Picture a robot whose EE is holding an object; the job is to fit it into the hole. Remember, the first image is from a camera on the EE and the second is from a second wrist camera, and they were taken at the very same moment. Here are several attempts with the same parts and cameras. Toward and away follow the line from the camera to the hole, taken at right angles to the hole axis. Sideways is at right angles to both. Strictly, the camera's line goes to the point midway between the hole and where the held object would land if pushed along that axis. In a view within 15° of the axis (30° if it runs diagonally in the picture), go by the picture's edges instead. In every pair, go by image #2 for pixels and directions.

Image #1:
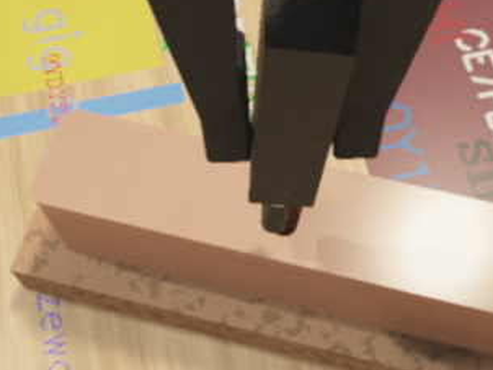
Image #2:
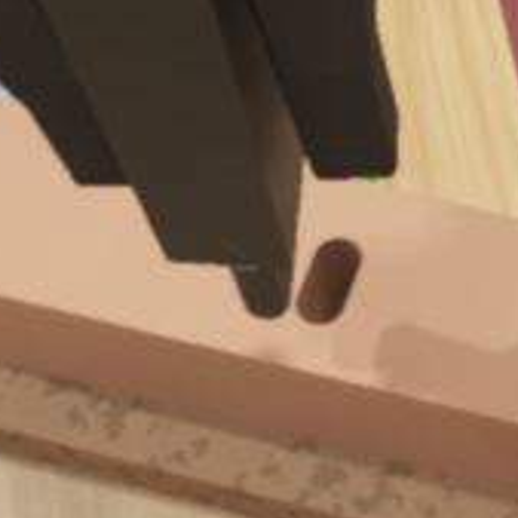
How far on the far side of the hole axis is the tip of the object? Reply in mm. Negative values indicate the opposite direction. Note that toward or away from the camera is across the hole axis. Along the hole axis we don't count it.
-4
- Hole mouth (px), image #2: [329, 280]

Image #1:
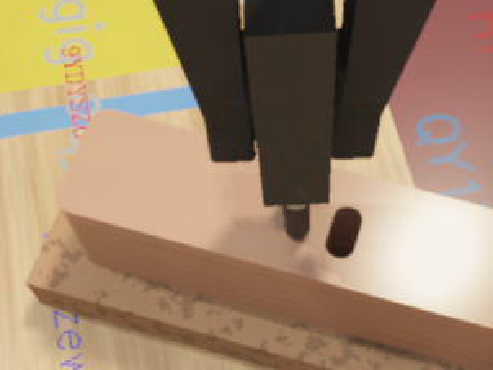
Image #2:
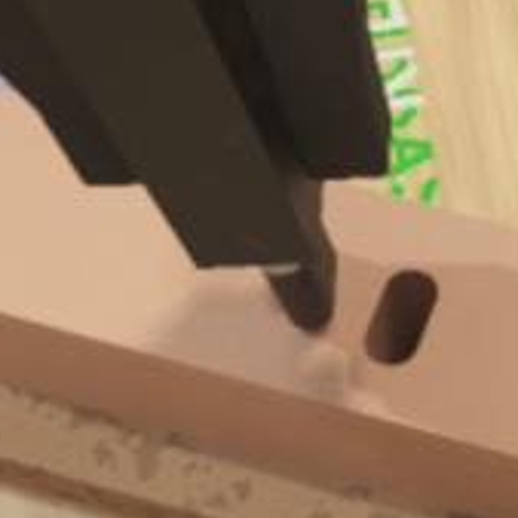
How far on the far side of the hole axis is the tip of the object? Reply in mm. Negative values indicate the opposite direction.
6
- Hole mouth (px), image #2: [401, 317]

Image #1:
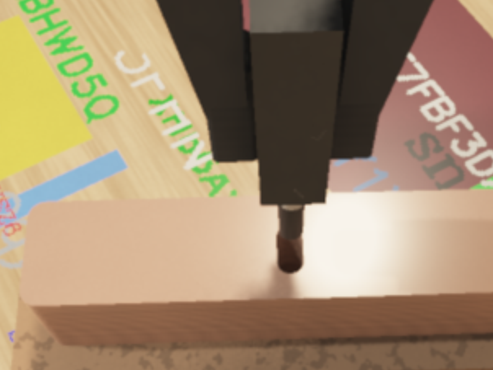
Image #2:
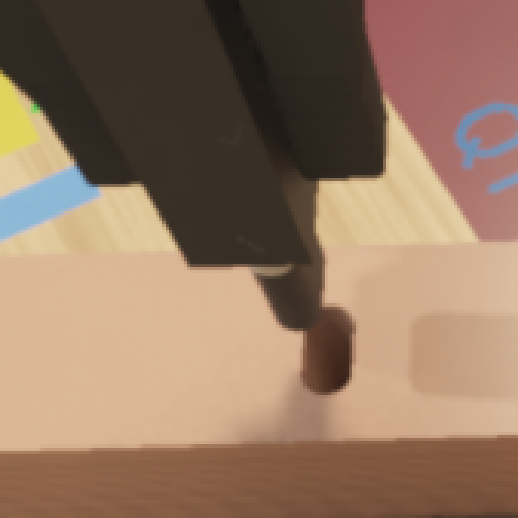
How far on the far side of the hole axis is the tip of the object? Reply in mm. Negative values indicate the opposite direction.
0
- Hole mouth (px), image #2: [328, 349]

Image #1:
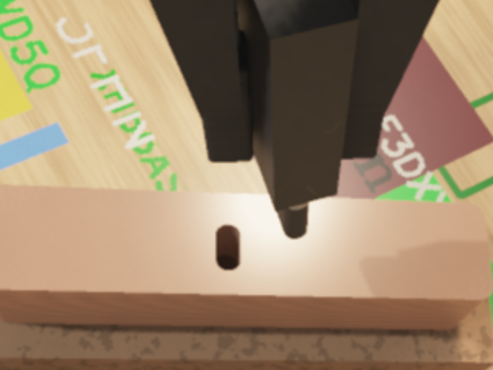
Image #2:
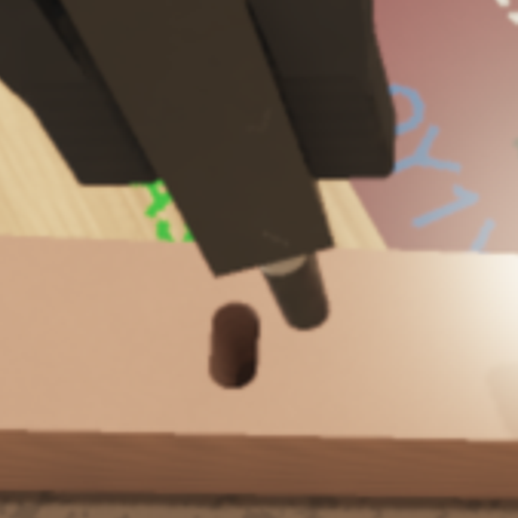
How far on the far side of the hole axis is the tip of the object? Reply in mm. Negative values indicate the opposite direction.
-7
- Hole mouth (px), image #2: [234, 345]

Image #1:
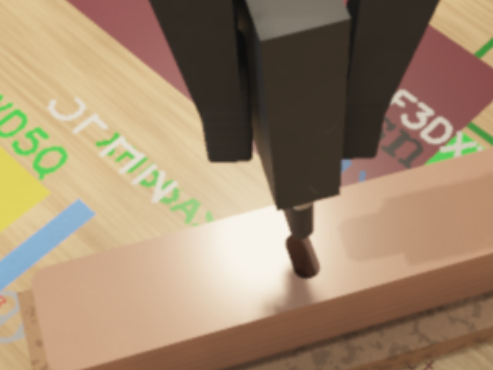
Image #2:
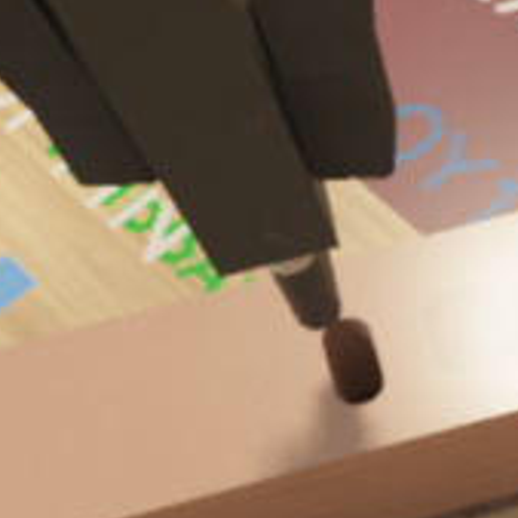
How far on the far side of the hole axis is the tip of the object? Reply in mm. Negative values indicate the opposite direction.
1
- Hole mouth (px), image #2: [353, 360]

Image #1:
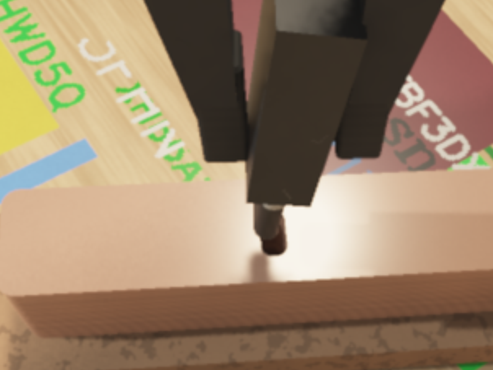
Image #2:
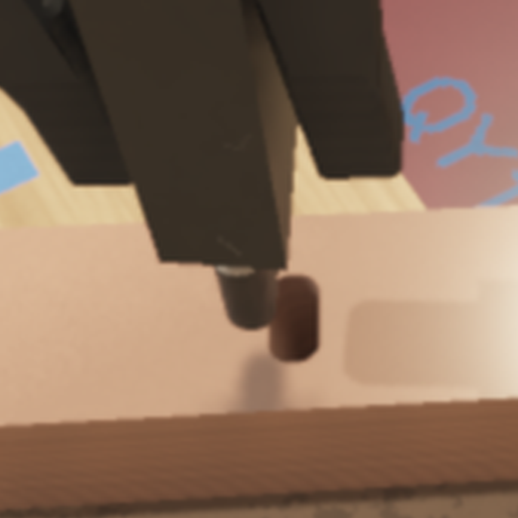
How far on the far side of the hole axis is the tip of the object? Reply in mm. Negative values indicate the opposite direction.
-2
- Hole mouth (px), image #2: [294, 318]
